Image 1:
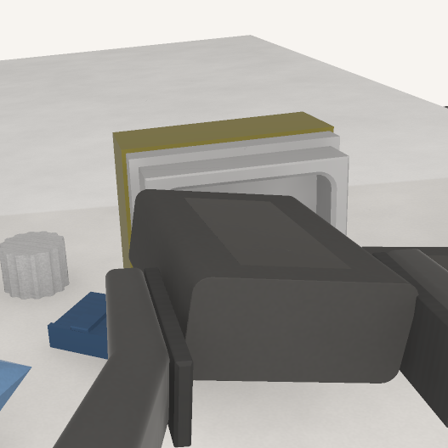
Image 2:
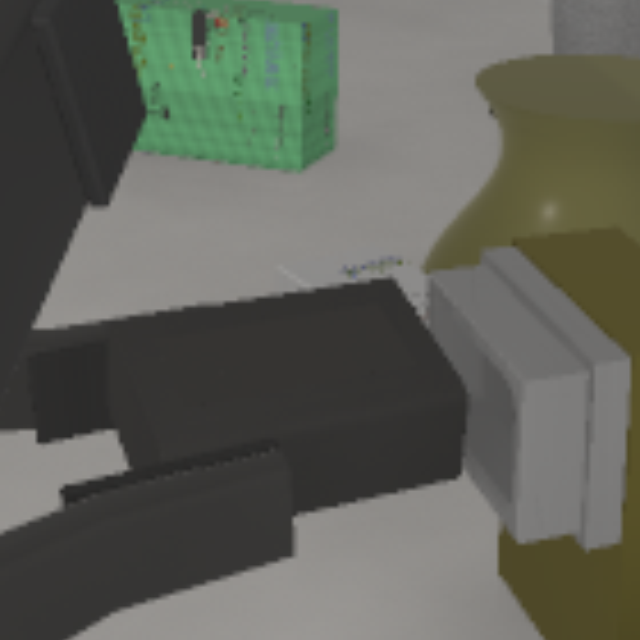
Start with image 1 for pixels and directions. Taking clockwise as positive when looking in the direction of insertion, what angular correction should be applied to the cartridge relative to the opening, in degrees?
-10°

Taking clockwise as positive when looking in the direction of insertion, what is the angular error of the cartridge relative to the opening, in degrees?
10°

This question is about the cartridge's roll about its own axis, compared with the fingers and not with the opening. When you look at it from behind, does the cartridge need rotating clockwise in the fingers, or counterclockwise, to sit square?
counterclockwise

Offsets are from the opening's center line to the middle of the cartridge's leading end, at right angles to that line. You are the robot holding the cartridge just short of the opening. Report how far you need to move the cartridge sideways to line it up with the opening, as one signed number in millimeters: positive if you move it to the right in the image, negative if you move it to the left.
+9 mm

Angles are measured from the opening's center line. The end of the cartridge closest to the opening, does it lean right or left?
It leans left.

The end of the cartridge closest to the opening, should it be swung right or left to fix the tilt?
It should be swung right.
